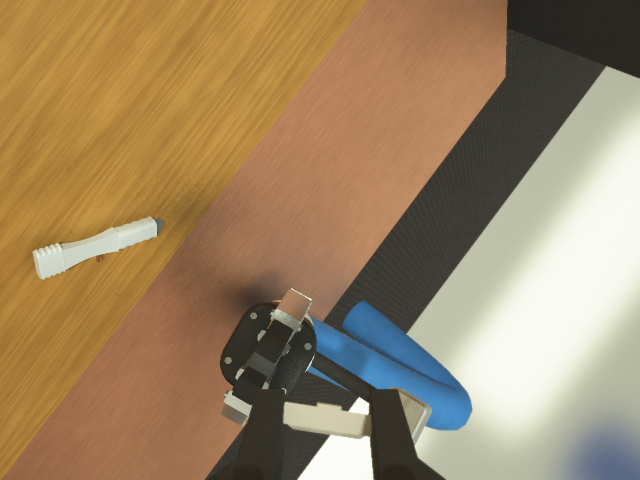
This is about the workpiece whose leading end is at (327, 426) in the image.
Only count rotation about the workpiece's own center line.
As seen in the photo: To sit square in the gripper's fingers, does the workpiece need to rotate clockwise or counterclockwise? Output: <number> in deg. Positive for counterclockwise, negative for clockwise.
8.3
